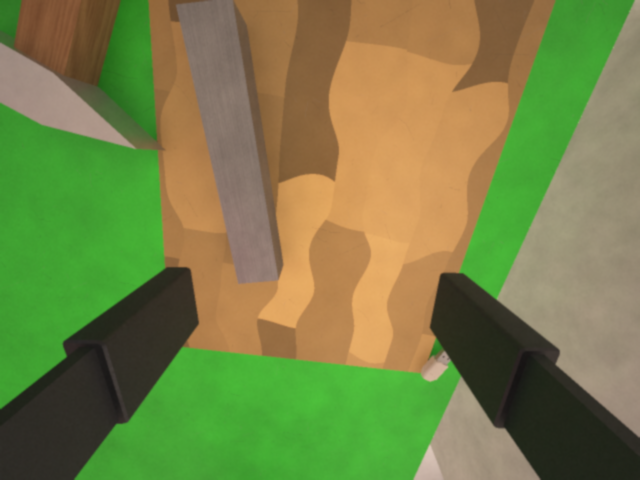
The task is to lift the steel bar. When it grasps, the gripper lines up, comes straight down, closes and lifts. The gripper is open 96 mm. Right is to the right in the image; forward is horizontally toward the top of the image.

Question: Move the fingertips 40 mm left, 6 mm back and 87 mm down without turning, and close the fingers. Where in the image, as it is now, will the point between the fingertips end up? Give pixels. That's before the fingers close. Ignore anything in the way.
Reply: (262, 243)

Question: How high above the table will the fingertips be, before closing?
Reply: 16 mm

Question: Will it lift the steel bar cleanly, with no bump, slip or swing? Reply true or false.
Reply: false

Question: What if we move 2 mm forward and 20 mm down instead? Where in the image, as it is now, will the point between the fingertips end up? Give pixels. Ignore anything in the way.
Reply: (316, 271)

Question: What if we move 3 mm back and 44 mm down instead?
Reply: (316, 263)

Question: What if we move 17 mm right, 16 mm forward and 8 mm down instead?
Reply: (355, 255)

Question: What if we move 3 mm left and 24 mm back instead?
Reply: (308, 347)

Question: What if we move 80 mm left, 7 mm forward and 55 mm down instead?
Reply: (184, 240)

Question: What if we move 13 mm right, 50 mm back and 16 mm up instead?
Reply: (347, 428)

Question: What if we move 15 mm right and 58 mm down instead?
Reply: (341, 249)

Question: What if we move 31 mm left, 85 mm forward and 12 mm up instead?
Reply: (186, 25)
